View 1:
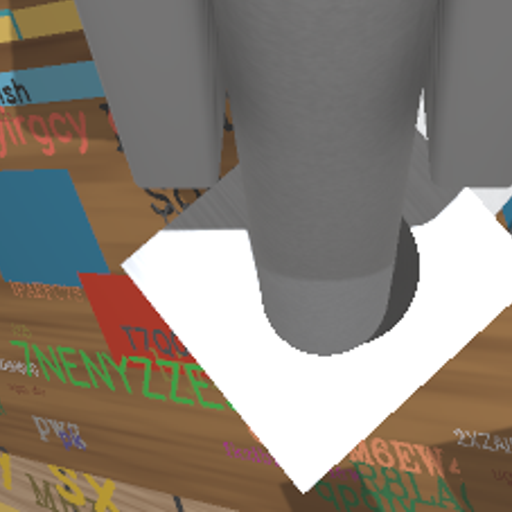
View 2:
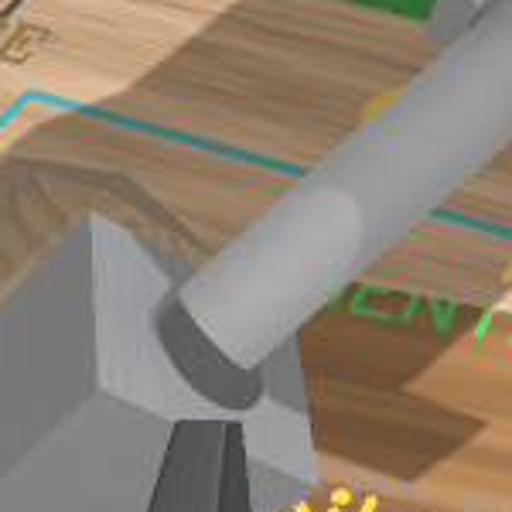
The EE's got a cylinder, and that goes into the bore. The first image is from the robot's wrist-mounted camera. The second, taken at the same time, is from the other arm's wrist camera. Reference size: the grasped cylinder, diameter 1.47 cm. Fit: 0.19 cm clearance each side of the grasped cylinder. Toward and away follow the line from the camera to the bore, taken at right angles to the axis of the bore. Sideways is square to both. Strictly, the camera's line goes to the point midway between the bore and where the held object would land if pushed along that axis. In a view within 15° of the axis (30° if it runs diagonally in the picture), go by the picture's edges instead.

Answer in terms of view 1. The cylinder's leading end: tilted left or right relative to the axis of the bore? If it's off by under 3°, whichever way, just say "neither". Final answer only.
neither
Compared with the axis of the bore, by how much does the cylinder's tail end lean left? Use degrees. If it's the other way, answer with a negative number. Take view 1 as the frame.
+1.0
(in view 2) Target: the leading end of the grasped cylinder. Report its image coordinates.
(214, 329)
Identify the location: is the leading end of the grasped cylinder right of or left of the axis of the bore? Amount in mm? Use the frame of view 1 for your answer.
2 mm left
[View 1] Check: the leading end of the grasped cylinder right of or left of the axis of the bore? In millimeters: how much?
2 mm left
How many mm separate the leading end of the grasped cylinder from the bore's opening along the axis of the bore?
5 mm
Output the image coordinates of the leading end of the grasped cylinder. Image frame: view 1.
(324, 290)
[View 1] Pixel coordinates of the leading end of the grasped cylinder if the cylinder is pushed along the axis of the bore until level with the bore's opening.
(324, 287)
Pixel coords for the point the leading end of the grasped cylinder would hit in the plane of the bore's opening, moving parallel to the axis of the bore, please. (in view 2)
(193, 348)
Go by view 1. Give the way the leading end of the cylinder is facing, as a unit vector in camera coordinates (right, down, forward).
[0.00, 0.55, 0.84]
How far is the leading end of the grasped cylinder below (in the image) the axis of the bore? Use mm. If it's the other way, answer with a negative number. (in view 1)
+2
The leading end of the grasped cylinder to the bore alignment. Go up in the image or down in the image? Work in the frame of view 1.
Up
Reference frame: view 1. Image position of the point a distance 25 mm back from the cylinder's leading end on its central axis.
(324, 210)
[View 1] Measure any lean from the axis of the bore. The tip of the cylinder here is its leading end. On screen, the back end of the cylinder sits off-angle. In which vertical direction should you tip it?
Down
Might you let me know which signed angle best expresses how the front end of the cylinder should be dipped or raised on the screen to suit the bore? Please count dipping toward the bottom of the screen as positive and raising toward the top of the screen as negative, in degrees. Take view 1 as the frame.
-22.1°
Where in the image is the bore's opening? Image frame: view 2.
(212, 356)
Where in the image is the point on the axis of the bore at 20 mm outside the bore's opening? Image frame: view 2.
(305, 271)
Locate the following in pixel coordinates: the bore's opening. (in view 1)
(343, 266)
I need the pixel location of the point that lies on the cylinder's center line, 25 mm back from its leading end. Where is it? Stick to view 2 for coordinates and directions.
(350, 209)
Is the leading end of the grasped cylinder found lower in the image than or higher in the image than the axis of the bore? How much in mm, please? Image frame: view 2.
2 mm higher
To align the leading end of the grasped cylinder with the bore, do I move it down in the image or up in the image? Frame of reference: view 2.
Down
